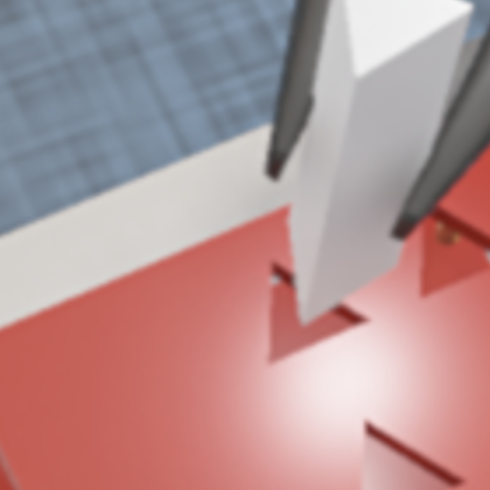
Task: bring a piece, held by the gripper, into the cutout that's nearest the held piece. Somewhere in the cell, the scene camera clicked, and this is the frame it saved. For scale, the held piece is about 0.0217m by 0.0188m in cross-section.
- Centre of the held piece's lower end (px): (329, 270)
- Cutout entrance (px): (304, 315)
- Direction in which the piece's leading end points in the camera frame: [0.04, 0.39, 0.92]
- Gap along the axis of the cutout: 23.0 mm
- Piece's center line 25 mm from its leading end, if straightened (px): (348, 208)
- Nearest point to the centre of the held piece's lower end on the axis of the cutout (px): (320, 262)
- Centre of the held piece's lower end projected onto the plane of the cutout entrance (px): (312, 323)
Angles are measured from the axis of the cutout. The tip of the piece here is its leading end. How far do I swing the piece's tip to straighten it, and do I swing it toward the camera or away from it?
2°, toward the camera
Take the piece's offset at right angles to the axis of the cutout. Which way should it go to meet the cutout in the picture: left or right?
Left
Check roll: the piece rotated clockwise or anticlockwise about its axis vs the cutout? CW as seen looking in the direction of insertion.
Anticlockwise
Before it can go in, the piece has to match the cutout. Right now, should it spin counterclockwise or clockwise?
clockwise
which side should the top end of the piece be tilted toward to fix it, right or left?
right
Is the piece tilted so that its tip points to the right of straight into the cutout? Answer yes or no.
yes
